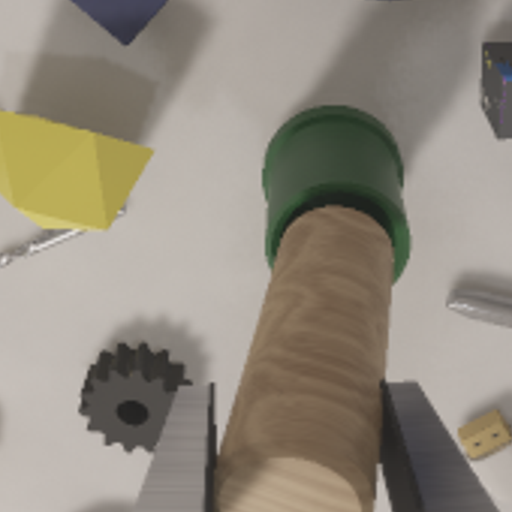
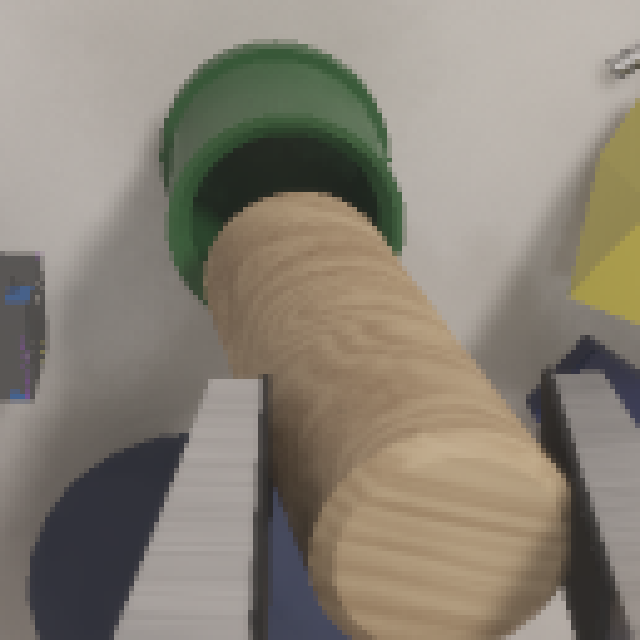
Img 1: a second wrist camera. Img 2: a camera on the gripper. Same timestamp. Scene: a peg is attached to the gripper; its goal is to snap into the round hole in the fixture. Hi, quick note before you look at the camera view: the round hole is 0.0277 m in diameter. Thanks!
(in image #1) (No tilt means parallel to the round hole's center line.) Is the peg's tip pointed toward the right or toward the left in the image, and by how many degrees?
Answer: Toward the right, 6°
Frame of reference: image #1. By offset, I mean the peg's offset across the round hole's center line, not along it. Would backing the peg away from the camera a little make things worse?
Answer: No
